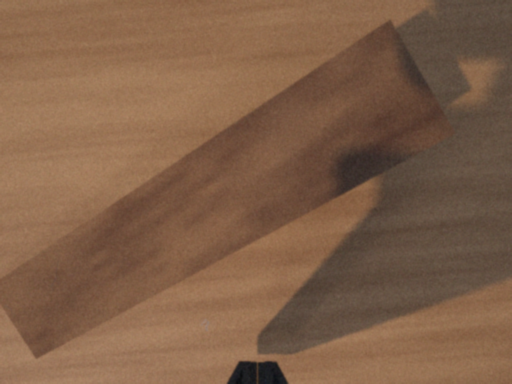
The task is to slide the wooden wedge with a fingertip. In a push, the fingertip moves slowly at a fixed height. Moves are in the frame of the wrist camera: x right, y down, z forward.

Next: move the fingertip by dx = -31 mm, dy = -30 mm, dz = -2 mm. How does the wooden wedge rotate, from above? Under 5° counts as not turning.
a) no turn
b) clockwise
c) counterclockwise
b

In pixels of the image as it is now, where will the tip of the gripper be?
(130, 251)

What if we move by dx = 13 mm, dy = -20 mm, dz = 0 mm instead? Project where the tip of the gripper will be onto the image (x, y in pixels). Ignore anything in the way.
(309, 291)

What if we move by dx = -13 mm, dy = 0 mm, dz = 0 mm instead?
(204, 371)
